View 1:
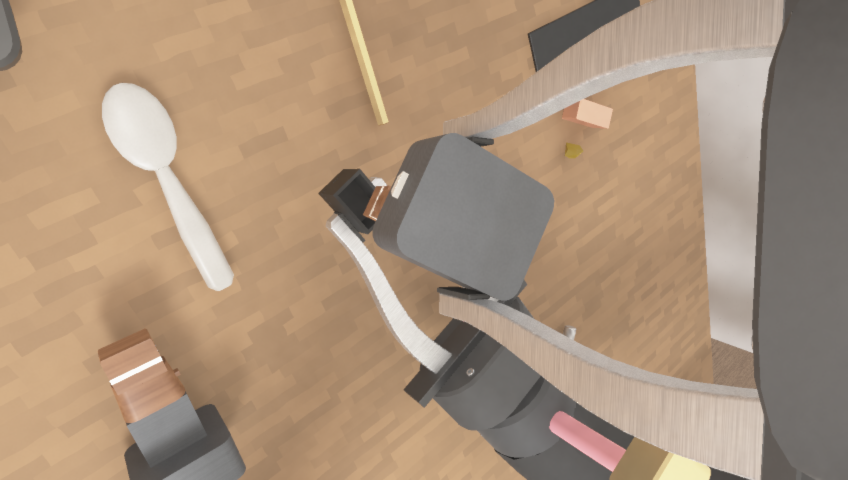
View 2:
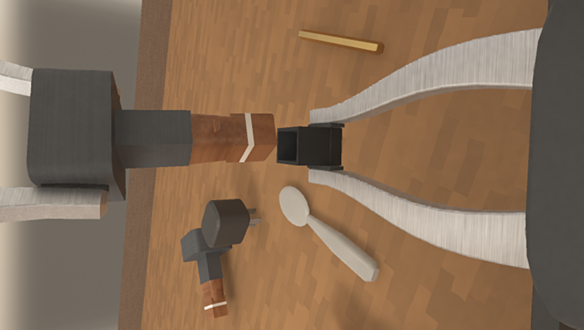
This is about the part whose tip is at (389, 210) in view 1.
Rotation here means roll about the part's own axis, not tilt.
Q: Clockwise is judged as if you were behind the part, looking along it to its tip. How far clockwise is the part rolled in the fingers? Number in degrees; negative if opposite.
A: 24

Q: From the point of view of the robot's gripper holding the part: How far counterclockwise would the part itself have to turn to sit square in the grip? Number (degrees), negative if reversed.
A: 24

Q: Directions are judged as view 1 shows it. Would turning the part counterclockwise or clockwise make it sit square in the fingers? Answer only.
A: counterclockwise
